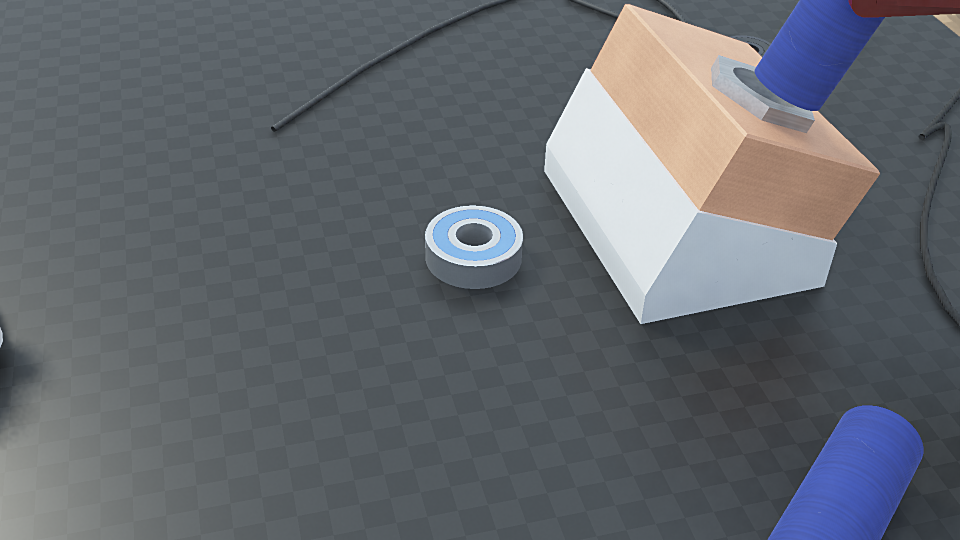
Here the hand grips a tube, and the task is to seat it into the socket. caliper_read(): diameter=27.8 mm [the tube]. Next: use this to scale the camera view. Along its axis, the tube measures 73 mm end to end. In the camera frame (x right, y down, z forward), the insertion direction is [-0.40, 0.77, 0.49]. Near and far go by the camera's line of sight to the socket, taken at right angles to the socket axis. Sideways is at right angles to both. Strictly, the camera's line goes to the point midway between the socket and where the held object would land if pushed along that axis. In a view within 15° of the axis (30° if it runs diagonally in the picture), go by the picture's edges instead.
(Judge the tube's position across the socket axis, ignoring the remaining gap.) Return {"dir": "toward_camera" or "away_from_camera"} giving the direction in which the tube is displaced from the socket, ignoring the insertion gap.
{"dir": "toward_camera"}

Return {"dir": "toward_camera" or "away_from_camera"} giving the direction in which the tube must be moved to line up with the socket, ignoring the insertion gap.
{"dir": "away_from_camera"}

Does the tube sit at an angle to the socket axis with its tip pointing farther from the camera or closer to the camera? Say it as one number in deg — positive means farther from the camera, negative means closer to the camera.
3.6

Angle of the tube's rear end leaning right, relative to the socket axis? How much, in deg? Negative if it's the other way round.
1.8
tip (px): (787, 88)
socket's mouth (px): (765, 87)
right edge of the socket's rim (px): (798, 105)
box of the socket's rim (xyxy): [733, 67, 798, 107]
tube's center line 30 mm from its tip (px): (835, 18)
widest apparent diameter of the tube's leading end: 76 px
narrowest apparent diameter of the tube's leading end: 23 px
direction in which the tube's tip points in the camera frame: [-0.41, 0.73, 0.55]
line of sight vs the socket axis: 76.0 degrees
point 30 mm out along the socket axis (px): (808, 17)
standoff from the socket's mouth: 7.4 mm
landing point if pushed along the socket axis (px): (776, 105)
